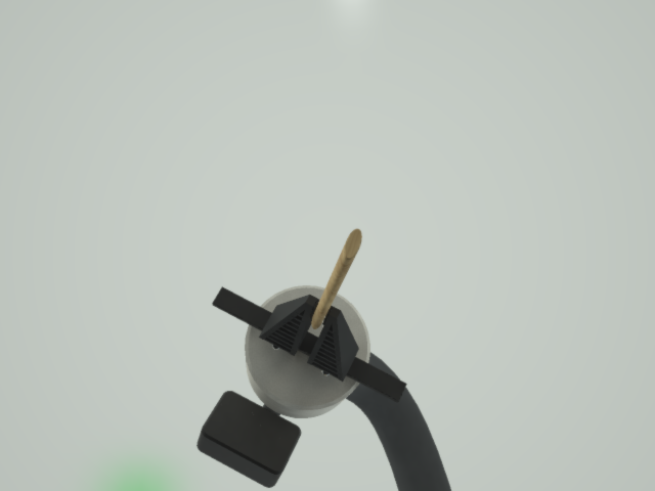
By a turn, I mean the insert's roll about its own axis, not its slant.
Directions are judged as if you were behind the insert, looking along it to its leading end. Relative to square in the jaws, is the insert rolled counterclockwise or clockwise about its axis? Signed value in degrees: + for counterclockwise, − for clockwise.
-7.6
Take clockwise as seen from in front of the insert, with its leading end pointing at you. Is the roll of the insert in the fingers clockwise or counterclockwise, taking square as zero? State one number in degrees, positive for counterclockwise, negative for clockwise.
7.6
